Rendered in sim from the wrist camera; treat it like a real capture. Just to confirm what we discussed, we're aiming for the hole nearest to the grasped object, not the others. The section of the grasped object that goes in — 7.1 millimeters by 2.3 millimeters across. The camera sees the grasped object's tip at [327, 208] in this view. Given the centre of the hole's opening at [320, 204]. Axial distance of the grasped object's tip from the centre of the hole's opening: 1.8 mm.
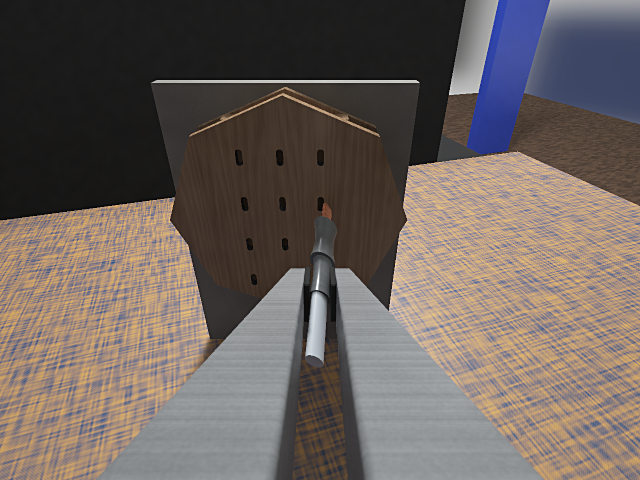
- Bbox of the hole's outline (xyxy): [317, 196, 323, 211]
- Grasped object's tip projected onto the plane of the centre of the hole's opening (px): [327, 206]
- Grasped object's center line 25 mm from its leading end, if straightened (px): [328, 234]

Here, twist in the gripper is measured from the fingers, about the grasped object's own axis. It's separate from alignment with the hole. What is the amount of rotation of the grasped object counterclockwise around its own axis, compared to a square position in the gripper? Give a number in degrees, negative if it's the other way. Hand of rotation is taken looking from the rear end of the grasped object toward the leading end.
27

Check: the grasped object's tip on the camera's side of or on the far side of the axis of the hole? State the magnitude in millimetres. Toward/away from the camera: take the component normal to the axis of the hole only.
1 mm to the far side

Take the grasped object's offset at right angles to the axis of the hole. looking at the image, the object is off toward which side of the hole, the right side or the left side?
the right side

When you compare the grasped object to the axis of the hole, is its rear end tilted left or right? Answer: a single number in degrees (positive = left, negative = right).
4

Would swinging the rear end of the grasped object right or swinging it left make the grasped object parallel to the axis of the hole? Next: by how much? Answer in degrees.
4 deg right

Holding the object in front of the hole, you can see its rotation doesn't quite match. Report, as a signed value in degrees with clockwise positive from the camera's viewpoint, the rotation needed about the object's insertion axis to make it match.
+26 degrees

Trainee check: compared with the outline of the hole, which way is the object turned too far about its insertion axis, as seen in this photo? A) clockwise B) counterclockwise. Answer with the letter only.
B

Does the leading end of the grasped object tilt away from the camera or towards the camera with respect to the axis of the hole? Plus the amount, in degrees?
12 deg towards

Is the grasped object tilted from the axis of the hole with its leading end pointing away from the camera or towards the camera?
Towards

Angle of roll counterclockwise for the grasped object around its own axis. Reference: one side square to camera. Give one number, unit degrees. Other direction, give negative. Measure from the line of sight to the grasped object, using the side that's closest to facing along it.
29
